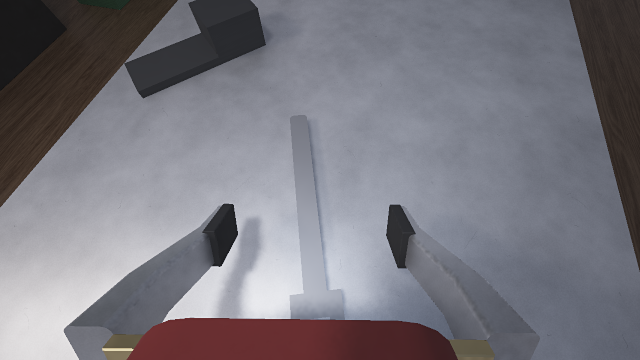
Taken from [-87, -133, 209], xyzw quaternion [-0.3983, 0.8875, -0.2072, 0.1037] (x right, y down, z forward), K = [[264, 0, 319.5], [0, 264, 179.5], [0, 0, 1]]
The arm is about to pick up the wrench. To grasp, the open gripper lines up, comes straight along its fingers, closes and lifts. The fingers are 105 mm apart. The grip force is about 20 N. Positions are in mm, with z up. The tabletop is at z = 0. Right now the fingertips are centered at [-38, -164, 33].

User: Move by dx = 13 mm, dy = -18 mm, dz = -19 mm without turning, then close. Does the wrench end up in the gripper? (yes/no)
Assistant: yes

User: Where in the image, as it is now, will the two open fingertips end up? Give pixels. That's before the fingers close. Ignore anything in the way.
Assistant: [253, 201] and [385, 202]

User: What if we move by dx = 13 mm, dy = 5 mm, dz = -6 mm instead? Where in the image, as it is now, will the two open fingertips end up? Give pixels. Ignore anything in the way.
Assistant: [223, 213] and [367, 214]

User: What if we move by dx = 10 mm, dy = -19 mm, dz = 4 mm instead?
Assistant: [249, 190] and [396, 191]
